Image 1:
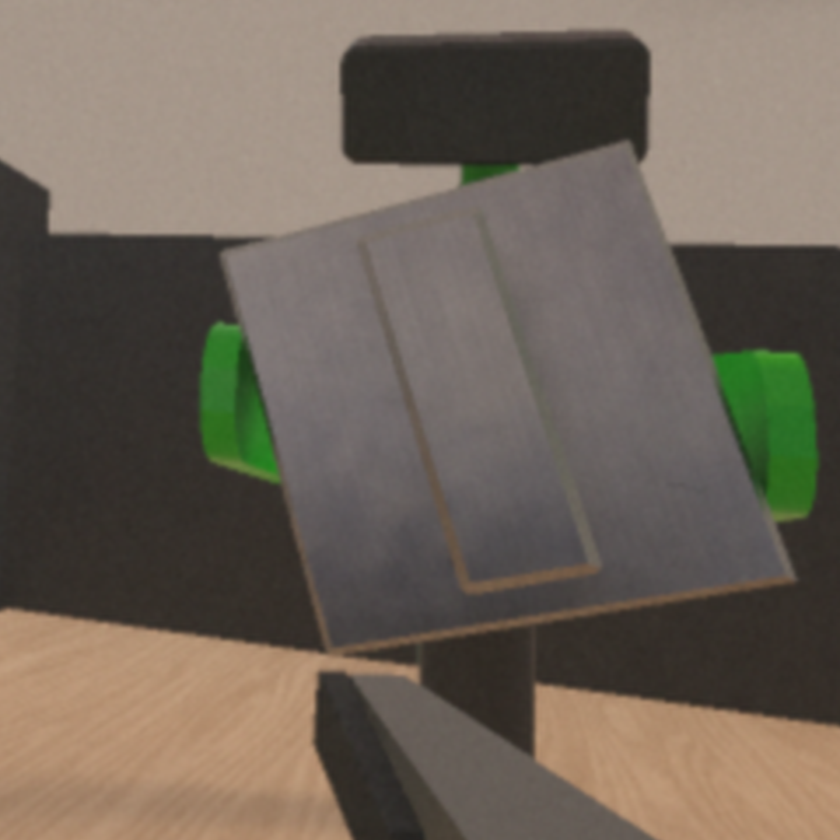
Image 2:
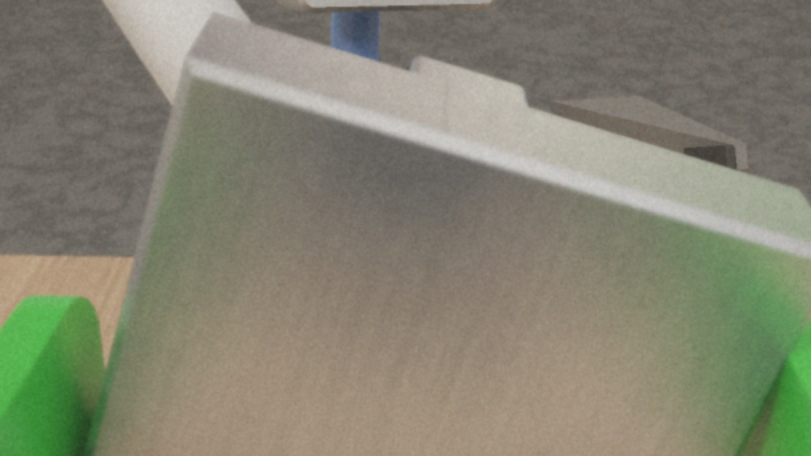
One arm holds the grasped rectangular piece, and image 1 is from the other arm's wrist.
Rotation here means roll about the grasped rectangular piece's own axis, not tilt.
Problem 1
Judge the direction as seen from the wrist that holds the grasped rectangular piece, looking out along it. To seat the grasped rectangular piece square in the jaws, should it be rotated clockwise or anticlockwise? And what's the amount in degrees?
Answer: anticlockwise, 17 degrees
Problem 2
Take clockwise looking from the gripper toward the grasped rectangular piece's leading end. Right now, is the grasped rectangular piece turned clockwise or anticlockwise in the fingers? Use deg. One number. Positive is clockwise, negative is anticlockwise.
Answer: 17
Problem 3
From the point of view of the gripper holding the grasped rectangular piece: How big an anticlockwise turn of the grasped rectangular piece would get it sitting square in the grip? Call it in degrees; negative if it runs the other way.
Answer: 17
